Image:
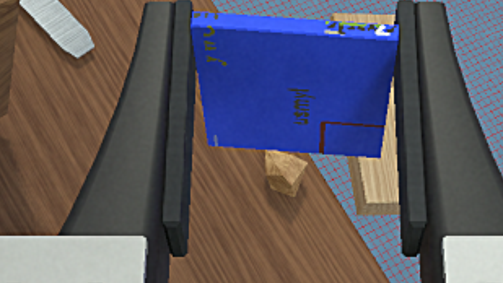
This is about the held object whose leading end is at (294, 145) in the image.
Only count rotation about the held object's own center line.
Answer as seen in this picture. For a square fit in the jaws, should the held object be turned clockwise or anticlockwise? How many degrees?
4.7 deg anticlockwise
